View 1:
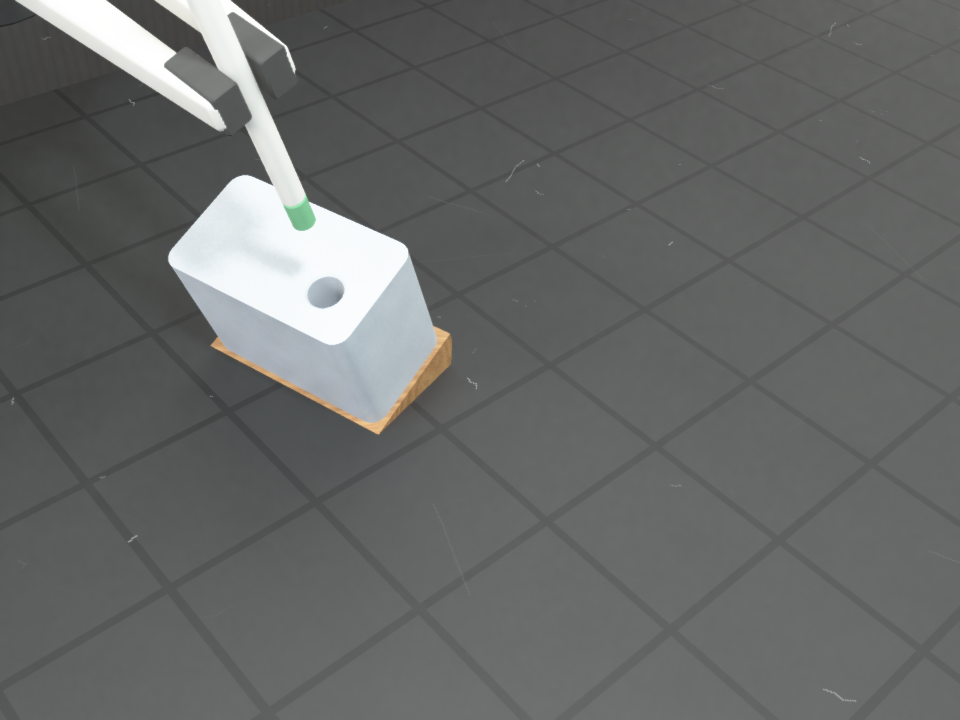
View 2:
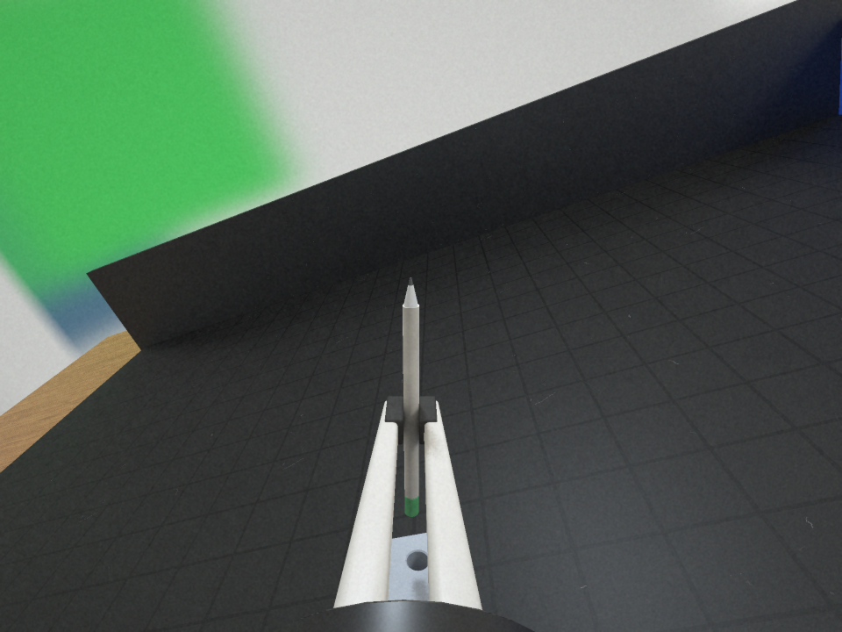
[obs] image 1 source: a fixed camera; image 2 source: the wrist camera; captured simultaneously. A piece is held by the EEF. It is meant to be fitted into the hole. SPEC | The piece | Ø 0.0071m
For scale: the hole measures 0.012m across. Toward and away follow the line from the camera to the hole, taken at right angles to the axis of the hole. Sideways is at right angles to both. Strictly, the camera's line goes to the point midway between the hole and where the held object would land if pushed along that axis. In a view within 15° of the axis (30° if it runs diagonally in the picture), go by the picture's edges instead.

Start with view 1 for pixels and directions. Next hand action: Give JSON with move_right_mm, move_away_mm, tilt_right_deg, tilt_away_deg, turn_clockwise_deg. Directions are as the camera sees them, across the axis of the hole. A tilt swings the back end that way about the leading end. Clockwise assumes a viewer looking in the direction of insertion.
{"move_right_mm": -3.0, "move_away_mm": -0.9, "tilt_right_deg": 0, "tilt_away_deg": 0, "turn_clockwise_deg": 0}

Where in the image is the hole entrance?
(325, 291)

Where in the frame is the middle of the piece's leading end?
(304, 223)

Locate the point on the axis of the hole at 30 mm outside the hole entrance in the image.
(298, 233)

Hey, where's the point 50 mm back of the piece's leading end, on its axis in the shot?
(249, 101)

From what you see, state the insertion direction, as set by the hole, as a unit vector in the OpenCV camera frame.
[0.14, 0.50, 0.85]

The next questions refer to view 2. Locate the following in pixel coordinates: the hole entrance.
(417, 560)

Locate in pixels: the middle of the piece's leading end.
(411, 513)

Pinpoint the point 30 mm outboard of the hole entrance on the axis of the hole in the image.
(417, 516)

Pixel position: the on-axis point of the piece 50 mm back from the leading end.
(411, 430)

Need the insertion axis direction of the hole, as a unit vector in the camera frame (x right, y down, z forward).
[0.00, 0.93, 0.36]

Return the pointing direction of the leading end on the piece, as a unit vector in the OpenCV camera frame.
[0.00, 0.93, 0.36]

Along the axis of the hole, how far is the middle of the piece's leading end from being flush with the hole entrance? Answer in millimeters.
31.9 mm

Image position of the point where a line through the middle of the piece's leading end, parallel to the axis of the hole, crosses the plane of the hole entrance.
(411, 559)

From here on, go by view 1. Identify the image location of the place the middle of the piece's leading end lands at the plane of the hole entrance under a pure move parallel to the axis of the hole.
(333, 285)
